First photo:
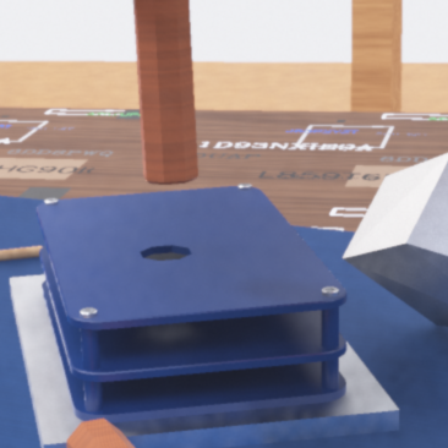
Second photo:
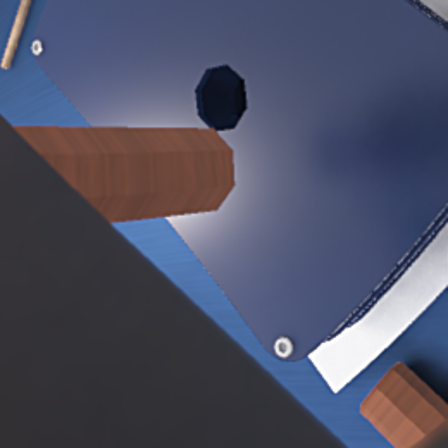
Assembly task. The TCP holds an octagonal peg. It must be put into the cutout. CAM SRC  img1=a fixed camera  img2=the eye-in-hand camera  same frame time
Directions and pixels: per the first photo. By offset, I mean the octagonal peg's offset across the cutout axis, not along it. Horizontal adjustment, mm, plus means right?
-2.4 mm
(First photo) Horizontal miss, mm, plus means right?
2.4 mm
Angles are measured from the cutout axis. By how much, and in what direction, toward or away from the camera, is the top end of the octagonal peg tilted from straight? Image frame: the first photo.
3.4° away from the camera
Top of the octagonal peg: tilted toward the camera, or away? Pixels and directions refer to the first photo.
Away
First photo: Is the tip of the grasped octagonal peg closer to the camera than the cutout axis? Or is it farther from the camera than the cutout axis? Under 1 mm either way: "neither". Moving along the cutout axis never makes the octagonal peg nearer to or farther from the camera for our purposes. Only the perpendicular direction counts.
closer
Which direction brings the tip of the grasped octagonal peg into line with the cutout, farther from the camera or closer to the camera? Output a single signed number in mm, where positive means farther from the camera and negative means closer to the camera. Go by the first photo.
21.5
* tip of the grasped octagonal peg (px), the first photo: (171, 180)
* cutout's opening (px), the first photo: (165, 252)
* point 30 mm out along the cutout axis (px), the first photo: (161, 157)
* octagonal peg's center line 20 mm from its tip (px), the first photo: (167, 110)
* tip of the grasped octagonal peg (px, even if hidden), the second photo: (206, 170)
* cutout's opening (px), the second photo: (220, 98)
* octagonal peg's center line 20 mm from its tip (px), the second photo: (130, 174)
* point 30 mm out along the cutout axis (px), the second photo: (137, 97)
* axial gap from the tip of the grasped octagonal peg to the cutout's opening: 28.3 mm
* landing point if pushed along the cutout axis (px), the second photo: (279, 160)
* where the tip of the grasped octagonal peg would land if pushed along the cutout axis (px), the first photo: (174, 274)
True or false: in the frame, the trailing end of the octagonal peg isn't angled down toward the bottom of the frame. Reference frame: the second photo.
True
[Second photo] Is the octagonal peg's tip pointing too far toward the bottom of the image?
Yes
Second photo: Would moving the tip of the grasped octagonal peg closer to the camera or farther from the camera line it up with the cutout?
farther
